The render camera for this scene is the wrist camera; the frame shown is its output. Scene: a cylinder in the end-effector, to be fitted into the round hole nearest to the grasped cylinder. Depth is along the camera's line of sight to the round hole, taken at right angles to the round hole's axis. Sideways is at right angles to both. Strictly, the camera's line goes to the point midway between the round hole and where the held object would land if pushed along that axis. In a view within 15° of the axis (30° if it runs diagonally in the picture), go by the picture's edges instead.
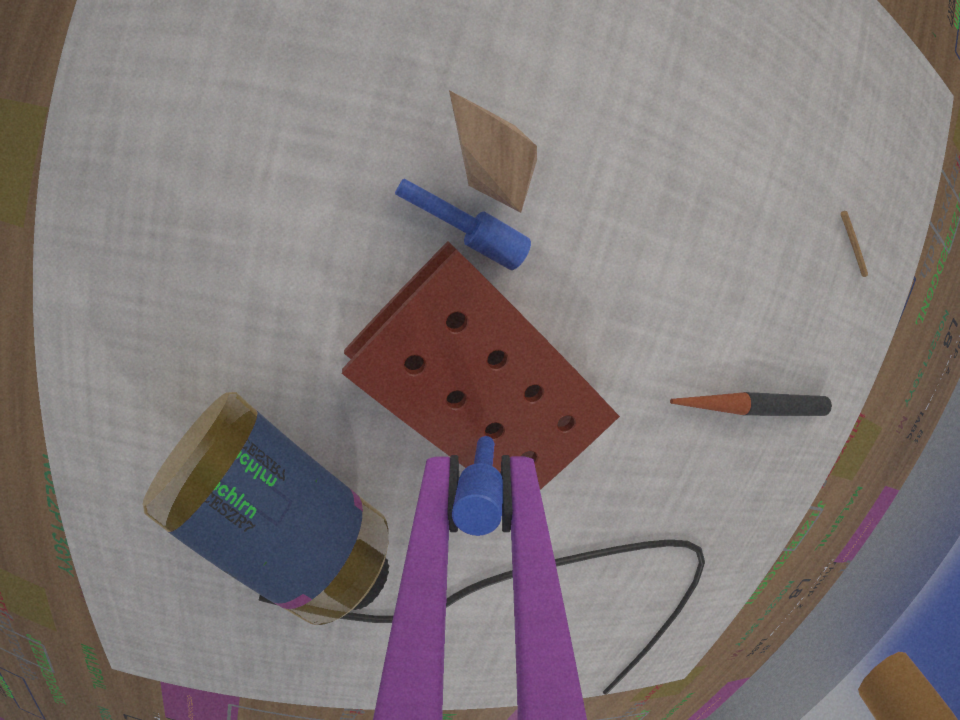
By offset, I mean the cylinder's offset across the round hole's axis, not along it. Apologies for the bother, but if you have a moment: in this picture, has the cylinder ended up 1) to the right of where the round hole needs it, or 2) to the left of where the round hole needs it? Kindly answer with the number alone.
2
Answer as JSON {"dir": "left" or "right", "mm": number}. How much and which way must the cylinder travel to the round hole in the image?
{"dir": "right", "mm": 4}
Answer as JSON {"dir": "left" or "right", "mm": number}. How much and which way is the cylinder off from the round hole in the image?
{"dir": "left", "mm": 4}
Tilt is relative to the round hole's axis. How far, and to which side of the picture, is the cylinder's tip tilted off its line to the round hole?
11.4° to the right
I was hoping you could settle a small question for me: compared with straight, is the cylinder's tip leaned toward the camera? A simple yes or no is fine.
No
